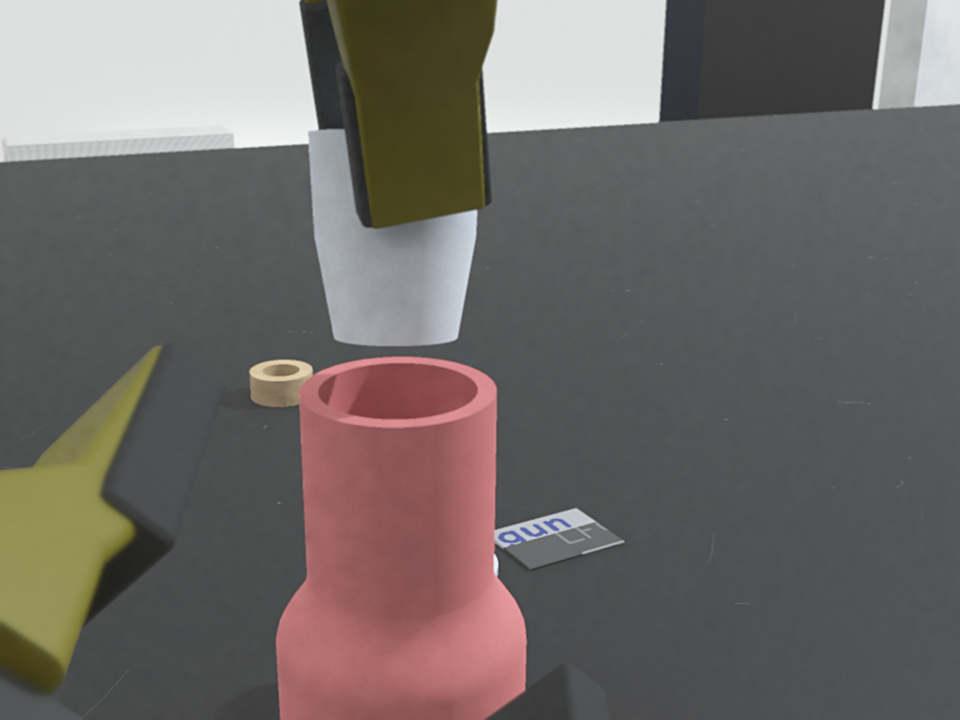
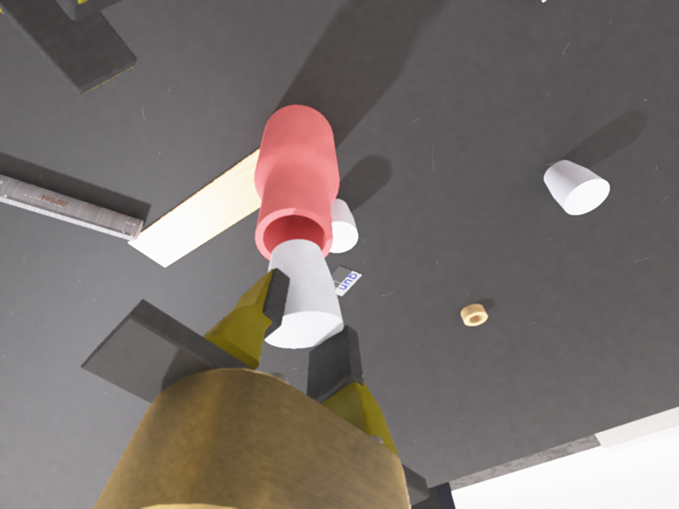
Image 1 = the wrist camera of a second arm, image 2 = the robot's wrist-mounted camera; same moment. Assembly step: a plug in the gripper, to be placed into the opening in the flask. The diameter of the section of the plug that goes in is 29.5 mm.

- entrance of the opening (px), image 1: [398, 389]
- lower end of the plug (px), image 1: [396, 337]
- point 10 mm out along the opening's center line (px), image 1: [397, 338]
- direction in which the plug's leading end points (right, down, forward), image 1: [-0.01, 0.99, 0.16]
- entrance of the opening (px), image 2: [294, 240]
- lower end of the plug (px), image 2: [296, 255]
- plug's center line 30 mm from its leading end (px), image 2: [302, 314]
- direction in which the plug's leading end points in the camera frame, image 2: [-0.16, -0.78, 0.61]
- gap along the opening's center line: 9.9 mm
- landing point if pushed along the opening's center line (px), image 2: [297, 241]
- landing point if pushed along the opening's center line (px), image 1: [396, 386]
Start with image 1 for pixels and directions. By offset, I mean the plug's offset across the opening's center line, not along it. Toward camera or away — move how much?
1.4 mm toward the camera.
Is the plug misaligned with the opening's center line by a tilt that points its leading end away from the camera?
no
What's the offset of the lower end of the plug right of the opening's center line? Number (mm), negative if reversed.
-0.3
